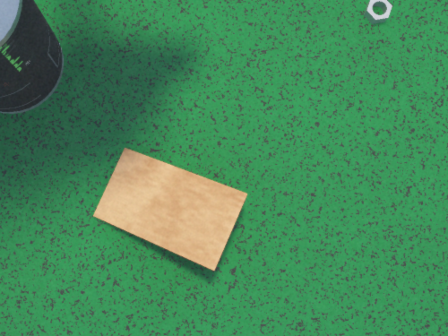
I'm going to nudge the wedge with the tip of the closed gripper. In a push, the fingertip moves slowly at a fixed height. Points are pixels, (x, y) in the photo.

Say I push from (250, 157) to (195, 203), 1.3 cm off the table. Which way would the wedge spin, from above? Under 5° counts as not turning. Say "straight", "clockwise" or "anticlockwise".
straight
